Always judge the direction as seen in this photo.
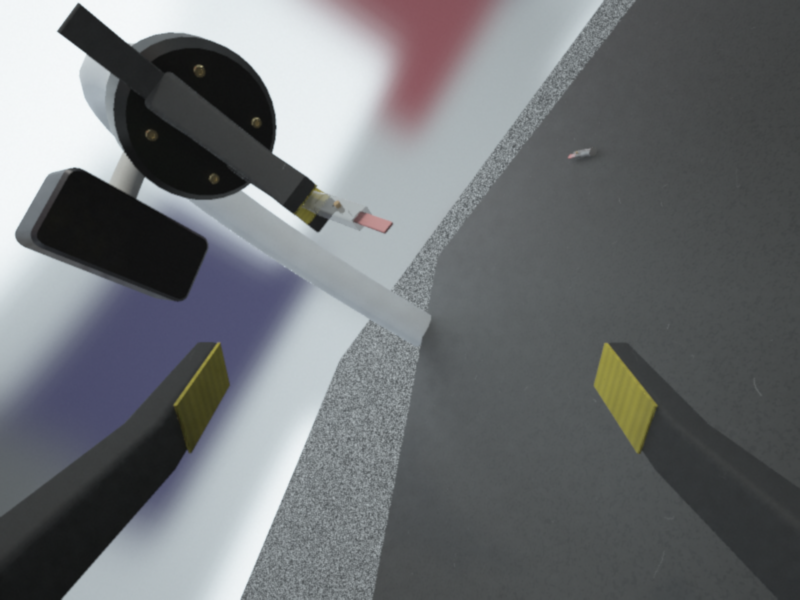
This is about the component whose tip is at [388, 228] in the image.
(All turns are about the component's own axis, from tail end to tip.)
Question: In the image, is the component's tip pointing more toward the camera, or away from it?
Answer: toward
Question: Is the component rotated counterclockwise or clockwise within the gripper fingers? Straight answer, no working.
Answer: clockwise
